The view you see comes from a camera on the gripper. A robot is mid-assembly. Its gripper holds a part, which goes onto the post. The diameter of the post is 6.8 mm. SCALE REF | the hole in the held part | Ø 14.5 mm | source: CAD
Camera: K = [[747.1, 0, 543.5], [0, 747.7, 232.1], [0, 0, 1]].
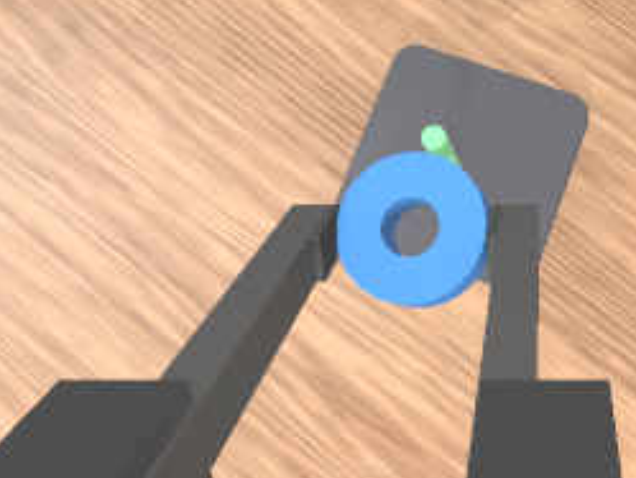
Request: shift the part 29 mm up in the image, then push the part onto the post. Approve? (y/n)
No. Tilt the part's top 6° right, pivoting on its bottom. Then make that move, and slide it straight on.
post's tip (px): (433,137)
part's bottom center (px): (422,234)
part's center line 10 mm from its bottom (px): (410,227)
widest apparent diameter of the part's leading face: 148 px
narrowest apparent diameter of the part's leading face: 139 px
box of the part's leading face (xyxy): [351, 162, 494, 307]
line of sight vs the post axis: 20°
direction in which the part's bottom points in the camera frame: [0.14, 0.17, 0.98]
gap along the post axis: 11 mm
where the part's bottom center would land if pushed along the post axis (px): (429,241)
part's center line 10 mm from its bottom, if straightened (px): (414,226)
